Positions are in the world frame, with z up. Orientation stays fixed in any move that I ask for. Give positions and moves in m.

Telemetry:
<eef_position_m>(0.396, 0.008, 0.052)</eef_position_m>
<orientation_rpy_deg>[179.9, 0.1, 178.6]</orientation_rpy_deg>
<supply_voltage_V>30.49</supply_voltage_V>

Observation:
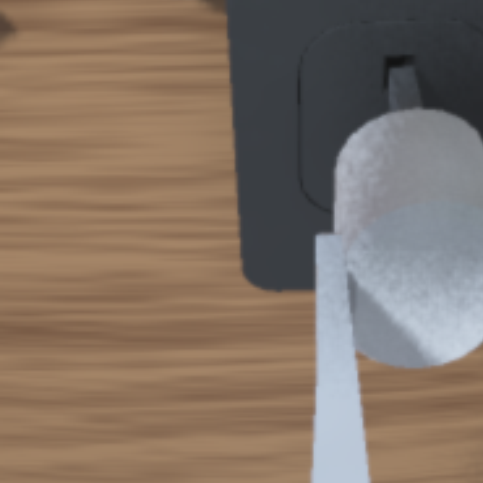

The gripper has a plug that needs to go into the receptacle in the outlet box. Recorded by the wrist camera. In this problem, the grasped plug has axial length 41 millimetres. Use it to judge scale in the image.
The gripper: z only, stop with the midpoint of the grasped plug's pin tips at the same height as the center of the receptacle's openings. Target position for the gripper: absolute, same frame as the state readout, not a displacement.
(0.396, 0.008, 0.050)

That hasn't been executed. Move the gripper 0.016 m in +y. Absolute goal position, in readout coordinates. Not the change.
(0.396, 0.024, 0.052)

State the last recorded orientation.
[179.9, 0.1, 178.6]
